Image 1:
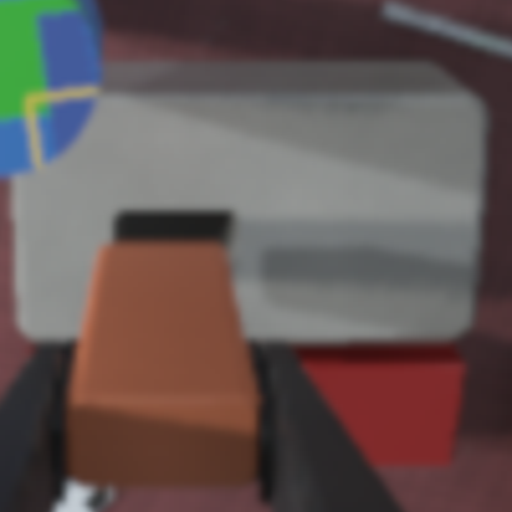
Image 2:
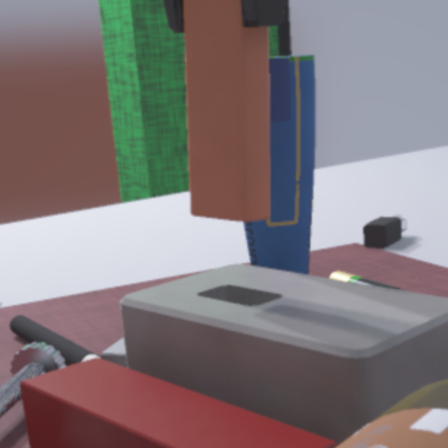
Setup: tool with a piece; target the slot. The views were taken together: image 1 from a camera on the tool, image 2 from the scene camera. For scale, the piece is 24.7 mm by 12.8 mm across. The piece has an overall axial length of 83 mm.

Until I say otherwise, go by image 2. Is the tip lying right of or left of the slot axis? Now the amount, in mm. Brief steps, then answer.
Tip at (229, 217), slot at (239, 295)
Gap along the axis ≈ 23.8 mm
Pushed straight in, it lands at (235, 292)
Its miss has a component of 3.5 px left
Scale that way ≈ 3.21 px/mm
Offset = 3.5 / 3.21 = 1.1 mm
So: 1.1 mm left
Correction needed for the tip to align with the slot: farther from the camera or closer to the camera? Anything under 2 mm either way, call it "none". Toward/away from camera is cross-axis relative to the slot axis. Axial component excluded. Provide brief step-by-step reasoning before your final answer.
Image 2: tip at (229, 217), slot at (239, 295)
Image 1: tip at (162, 275), slot at (176, 243)
Let g be the gap along the axis, d the offset away from image 2's camera, and s the offset to the right in image 2
s ≈ -1.1 mm
In image 2 it looks 23.8 mm out along the axis: 0.97 g + 0.26 d = 23.8
In image 1 it looks 5.9 mm out along the axis: 0.31 g - 0.68 d - 0.67 s = 5.9
Solving: g = 23.7 mm, d = 3.2 mm
So: closer
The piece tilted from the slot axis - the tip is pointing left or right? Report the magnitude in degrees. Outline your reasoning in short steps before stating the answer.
Tip at (229, 217)
50 mm back along its center line: (226, 43)
If it were straight, that would be at (216, 43)
The difference has a component of 9.4 px right
At about 3.48 px/mm, that's 9.4 / 3.48 = 2.7 mm
Its back end leans asin(2.7 / 50) = 3° that way, so its tip points left
So: 3° left
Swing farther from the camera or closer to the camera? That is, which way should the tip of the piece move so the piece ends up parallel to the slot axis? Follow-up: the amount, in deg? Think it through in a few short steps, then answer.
If it were straight, the piece would be seen about 80° from end-on
It's seen about 83° from end-on
Its back end leans 83 - 80 = 3° farther from the camera, so its tip points closer to the camera
So: 3° farther
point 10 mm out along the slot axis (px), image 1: (177, 259)
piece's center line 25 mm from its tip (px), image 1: (162, 313)
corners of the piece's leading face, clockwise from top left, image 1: (100, 246), (223, 245), (223, 304), (100, 304)
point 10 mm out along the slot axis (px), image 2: (236, 263)
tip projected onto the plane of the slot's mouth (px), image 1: (162, 237)
